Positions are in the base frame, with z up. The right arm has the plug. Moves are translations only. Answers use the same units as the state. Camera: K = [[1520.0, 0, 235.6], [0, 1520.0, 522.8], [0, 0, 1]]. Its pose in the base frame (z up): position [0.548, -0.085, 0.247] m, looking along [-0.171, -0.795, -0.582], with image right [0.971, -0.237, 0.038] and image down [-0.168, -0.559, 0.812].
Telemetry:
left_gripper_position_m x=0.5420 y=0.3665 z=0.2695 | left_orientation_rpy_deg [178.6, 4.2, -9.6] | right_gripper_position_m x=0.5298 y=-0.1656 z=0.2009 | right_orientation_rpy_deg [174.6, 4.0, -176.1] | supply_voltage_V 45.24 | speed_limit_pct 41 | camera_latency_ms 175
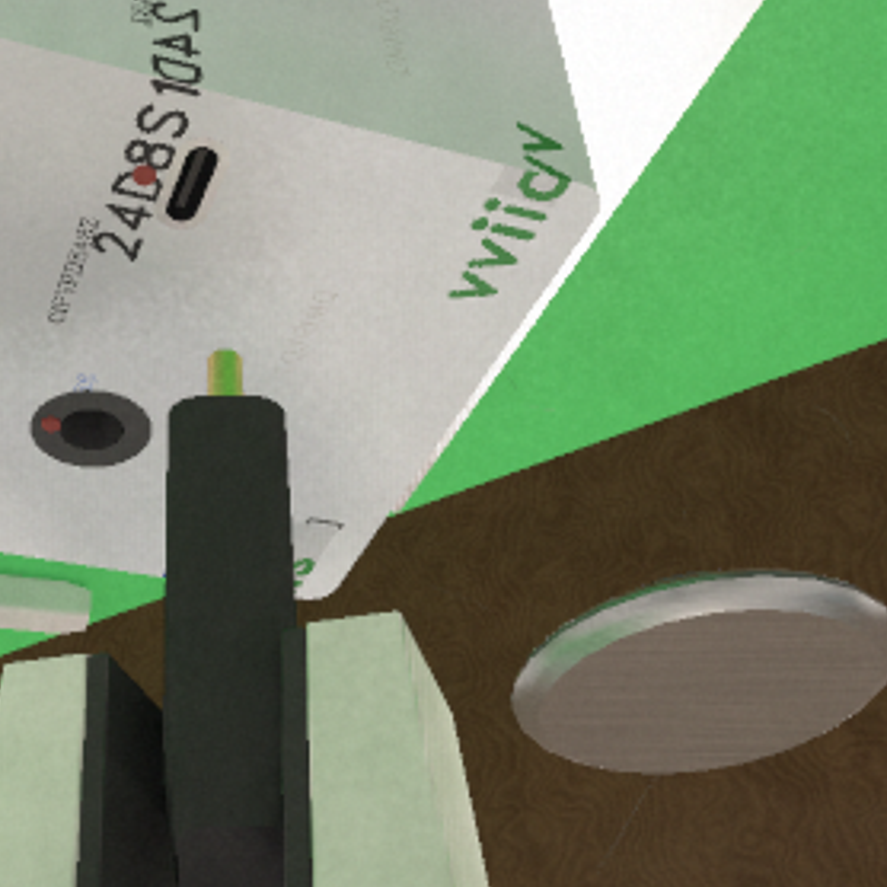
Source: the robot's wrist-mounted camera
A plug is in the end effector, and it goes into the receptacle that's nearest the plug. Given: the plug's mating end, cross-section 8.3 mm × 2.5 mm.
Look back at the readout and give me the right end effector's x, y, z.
x=0.5298 y=-0.1656 z=0.2009

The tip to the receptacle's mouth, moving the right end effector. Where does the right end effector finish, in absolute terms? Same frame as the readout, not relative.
x=0.5270 y=-0.1687 z=0.1748

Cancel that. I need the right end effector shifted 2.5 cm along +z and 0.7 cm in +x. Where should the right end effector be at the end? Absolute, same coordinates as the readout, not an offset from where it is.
x=0.5368 y=-0.1656 z=0.2259
